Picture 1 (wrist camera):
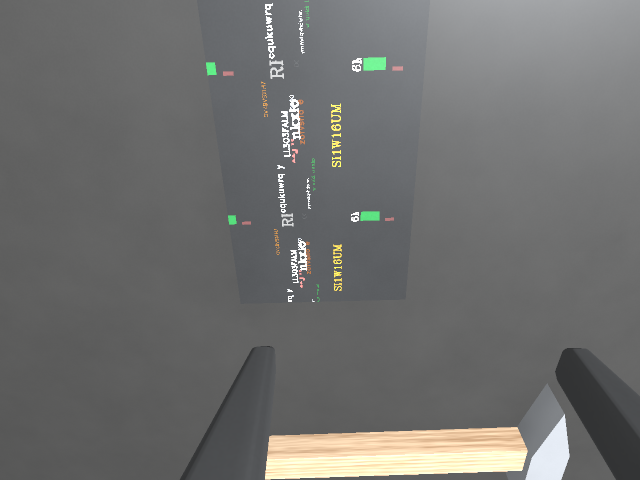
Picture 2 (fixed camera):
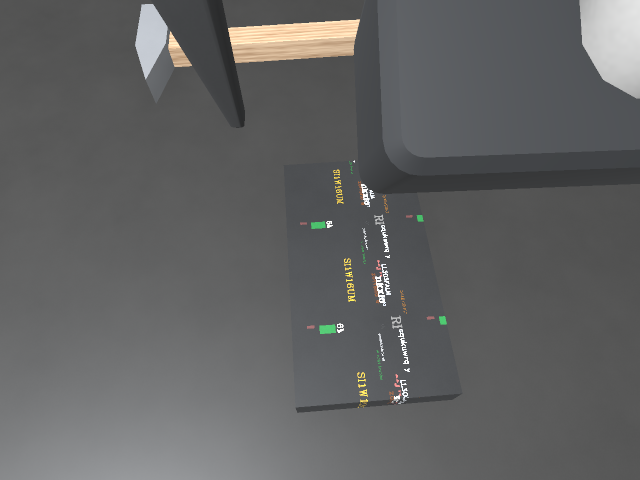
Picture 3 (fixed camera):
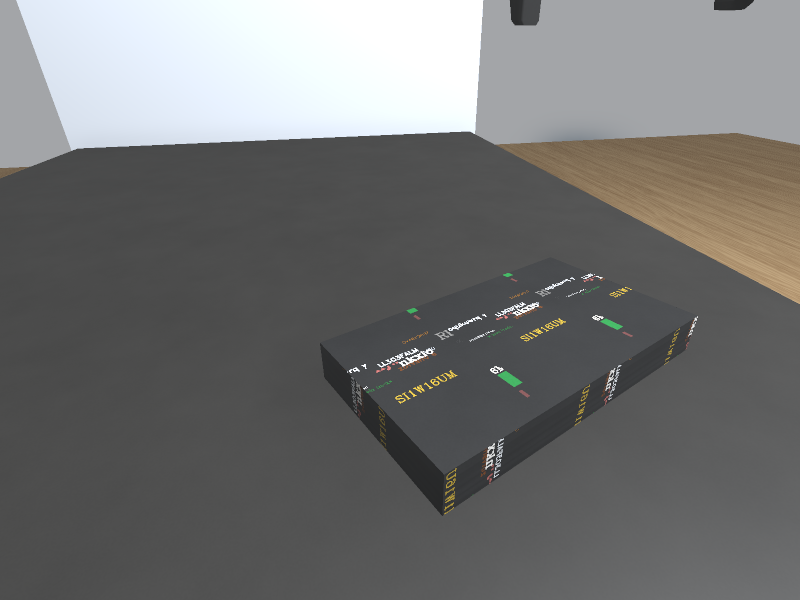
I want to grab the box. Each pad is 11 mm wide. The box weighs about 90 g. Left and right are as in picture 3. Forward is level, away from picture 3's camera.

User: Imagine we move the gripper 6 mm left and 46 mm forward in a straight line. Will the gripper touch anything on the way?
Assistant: No
